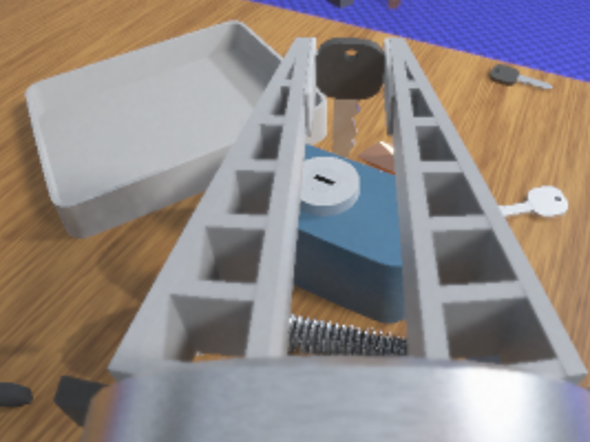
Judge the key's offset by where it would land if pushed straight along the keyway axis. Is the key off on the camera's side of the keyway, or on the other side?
the camera's side

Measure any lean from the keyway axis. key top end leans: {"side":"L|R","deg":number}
{"side":"R","deg":2}

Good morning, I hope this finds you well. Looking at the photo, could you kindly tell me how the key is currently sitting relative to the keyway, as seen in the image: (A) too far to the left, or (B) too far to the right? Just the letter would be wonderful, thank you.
B

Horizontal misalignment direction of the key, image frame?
right

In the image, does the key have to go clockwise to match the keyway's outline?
Yes.

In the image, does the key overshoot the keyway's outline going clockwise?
No.

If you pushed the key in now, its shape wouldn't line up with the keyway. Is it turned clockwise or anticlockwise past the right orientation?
It's turned anticlockwise past it.
